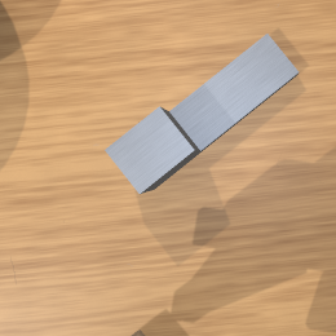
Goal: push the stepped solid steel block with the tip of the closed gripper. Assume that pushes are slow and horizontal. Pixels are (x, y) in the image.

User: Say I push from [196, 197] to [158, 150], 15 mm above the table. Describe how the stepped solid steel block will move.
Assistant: It slides, and turns clockwise by about 25° (seen from above).

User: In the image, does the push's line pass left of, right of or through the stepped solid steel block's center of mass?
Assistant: Left of it

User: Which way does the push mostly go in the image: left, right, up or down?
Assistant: up
